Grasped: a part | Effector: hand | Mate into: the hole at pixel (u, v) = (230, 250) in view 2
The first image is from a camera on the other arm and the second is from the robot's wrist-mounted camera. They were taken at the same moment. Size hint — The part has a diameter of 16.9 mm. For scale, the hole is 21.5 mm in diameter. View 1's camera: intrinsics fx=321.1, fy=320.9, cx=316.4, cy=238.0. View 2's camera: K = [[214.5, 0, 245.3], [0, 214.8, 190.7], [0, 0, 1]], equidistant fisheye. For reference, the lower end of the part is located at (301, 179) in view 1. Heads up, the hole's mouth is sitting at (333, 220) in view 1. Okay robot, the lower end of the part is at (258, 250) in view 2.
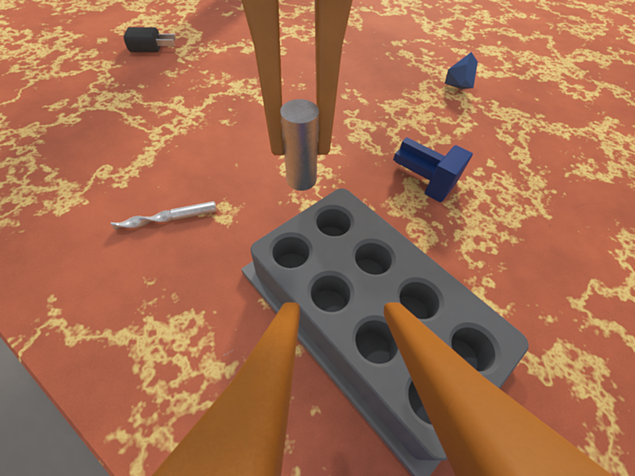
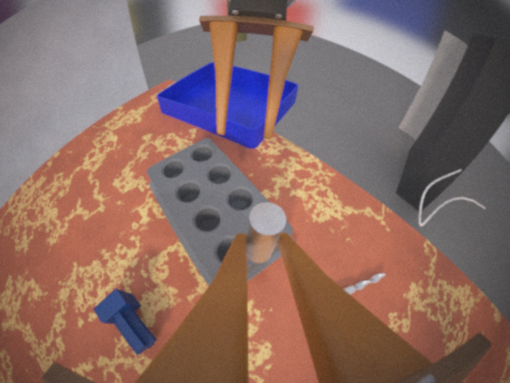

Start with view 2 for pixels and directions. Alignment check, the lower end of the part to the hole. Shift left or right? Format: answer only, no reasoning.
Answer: left

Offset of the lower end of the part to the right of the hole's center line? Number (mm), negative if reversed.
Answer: 19.6

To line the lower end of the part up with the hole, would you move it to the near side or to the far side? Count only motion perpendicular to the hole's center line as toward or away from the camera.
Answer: far side

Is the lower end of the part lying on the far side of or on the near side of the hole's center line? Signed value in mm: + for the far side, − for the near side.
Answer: -8.5

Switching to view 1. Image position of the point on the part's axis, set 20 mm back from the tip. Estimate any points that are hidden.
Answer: (300, 151)

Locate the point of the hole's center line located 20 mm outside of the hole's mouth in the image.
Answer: (336, 198)

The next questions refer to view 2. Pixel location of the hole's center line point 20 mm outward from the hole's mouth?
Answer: (229, 241)

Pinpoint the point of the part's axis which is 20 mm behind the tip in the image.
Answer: (262, 238)

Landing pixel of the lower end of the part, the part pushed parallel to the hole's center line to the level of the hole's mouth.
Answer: (256, 261)

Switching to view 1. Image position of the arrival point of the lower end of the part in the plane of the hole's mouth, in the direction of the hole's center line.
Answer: (301, 210)
